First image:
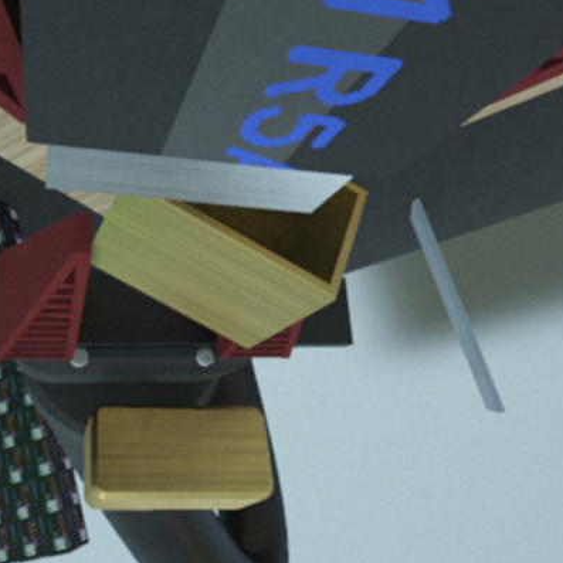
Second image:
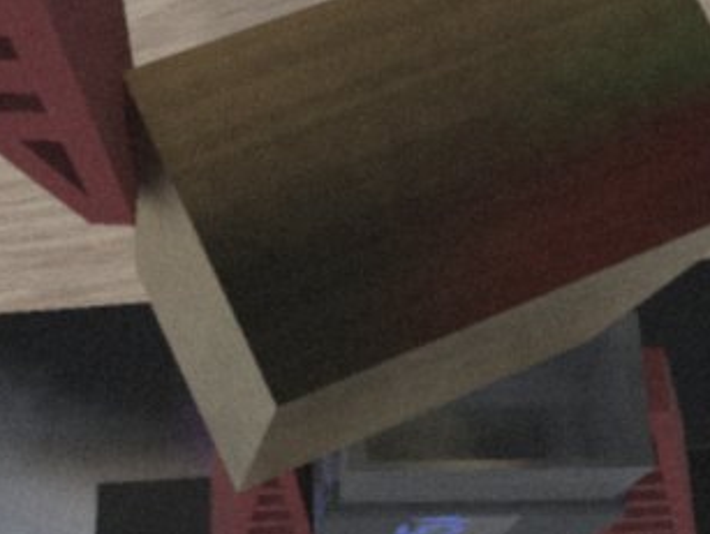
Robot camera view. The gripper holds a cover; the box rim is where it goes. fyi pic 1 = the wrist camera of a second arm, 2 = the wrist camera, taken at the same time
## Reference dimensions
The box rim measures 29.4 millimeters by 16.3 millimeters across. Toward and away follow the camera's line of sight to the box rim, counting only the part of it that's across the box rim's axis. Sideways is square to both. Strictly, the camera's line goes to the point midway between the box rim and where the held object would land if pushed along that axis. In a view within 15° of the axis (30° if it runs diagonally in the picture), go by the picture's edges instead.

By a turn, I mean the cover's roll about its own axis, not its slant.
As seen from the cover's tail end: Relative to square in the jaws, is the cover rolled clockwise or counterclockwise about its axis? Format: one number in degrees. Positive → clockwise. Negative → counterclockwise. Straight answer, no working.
-27

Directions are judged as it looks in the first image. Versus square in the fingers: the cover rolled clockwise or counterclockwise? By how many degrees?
27° clockwise

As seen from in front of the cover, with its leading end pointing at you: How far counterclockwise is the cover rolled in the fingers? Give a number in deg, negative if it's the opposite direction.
-27

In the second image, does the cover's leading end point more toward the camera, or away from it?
Away

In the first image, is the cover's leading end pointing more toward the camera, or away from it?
Toward

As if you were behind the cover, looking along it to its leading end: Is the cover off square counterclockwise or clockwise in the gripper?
Counterclockwise
